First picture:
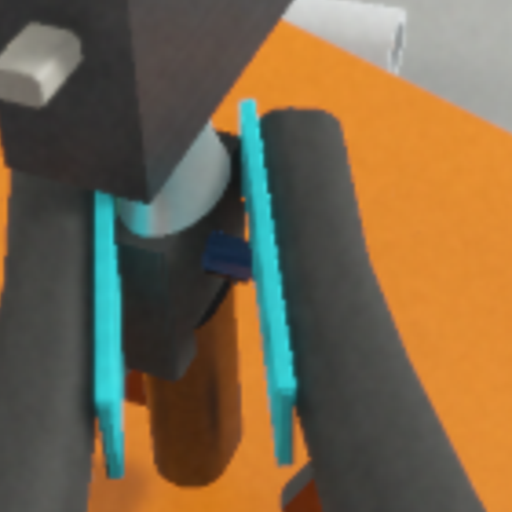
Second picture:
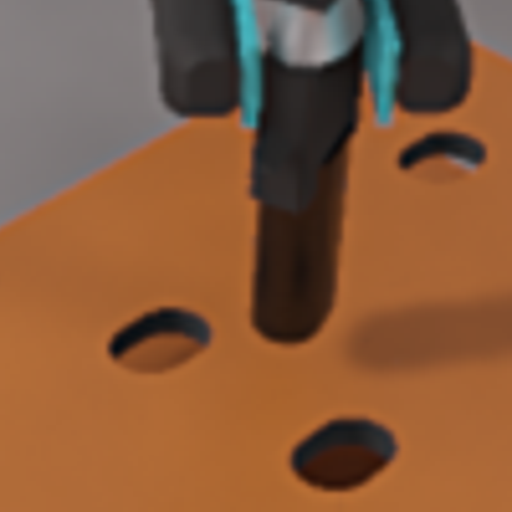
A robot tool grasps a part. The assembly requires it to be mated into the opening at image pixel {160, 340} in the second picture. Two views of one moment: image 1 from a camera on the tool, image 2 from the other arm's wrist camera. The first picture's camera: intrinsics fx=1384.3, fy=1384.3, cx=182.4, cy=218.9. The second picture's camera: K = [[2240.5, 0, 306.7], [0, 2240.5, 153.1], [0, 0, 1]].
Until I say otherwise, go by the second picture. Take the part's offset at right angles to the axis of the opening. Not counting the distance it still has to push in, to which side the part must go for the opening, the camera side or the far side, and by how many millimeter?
To the far side, 1 mm.

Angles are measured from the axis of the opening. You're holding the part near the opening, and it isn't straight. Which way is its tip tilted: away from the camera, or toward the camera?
away

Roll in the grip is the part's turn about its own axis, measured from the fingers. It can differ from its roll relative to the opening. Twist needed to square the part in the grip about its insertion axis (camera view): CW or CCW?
CCW

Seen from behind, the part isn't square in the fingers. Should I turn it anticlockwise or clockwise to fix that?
anticlockwise

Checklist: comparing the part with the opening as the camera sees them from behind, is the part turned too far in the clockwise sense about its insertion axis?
No

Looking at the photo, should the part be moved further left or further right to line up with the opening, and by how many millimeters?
Further left, 13 mm

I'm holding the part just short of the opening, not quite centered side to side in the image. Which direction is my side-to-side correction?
Leftward.
